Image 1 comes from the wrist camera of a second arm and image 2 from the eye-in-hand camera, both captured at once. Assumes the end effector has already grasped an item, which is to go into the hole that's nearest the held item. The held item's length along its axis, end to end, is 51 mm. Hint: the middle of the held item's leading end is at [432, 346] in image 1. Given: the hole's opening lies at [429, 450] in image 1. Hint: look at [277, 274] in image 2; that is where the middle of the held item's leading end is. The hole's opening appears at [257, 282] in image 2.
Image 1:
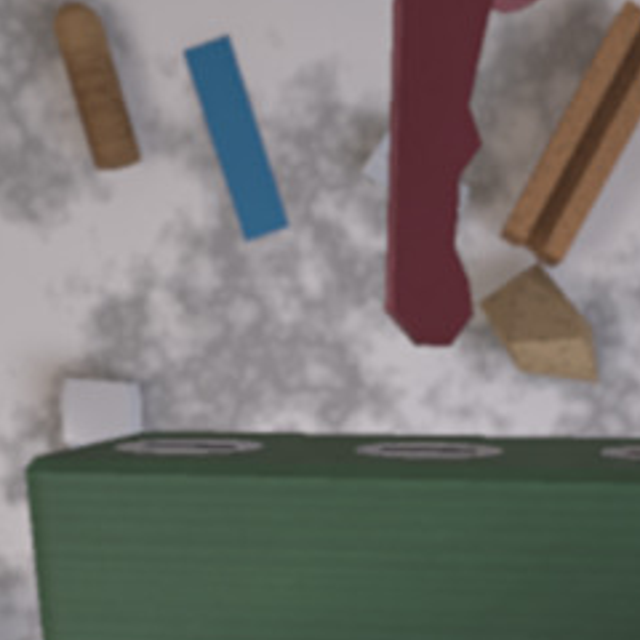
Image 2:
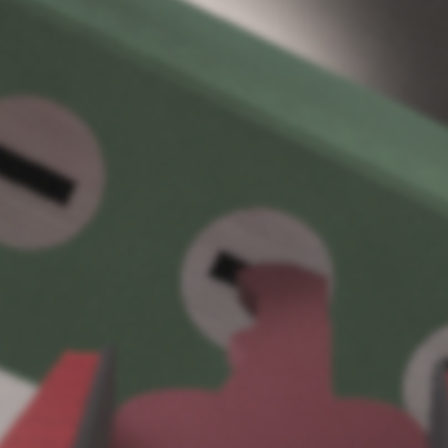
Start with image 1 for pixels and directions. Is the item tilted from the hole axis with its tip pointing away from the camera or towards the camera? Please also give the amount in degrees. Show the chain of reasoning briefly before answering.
If it were straight, the item would be seen about 91° from end-on
It's seen about 93° from end-on
Its rear end leans 93 - 91 = 2° away from the camera, so its tip points towards the camera
=> 2° towards
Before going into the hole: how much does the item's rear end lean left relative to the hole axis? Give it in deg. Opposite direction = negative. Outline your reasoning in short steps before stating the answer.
Tip at [432, 346]
20 mm back along its center line: [441, 111]
If it were straight, that would be at [437, 108]
The difference has a component of 4.7 px right
At about 11.34 px/mm, that's 4.7 / 11.34 = 0.4 mm
Its rear end leans asin(0.4 / 20) = 1° that way, so its tip points left
=> -1
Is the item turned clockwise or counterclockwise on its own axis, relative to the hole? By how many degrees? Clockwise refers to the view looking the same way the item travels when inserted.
24° counterclockwise
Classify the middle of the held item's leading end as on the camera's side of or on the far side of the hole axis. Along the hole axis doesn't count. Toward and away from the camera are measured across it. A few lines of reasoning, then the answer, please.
Image 1: tip at [432, 346], hole at [429, 450]
Image 2: tip at [277, 274], hole at [257, 282]
Let g be the gap along the axis, d the offset away from image 1's camera, and s the offset to the right in image 1
s ≈ 0.2 mm
In image 1 it looks 9.5 mm out along the axis: 1.0 g + 0.1 d = 9.5
In image 2 it looks -0.7 mm out along the axis: 0.33 g + 0.85 d - 0.4 s = -0.7
Solving: g = 10.0 mm, d = -4.6 mm
=> camera's side
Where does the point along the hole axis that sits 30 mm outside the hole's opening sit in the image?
[435, 122]
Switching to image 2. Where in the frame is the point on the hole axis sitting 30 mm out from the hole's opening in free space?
[259, 407]
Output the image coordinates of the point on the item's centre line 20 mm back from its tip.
[272, 364]
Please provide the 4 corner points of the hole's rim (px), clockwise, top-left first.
[220, 248], [308, 290], [294, 316], [206, 275]
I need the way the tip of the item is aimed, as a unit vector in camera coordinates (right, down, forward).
[0.09, -0.41, 0.91]
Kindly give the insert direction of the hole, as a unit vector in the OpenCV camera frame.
[0.05, -0.38, 0.92]
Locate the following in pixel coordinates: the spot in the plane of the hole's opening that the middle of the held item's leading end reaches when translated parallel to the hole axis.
[275, 240]
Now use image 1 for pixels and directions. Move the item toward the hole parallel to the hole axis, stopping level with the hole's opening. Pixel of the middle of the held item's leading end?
[430, 454]
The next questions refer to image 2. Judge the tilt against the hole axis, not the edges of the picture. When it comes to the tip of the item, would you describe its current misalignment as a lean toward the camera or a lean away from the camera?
Toward
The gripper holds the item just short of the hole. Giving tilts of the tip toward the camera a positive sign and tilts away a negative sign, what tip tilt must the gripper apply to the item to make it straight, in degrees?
-2°
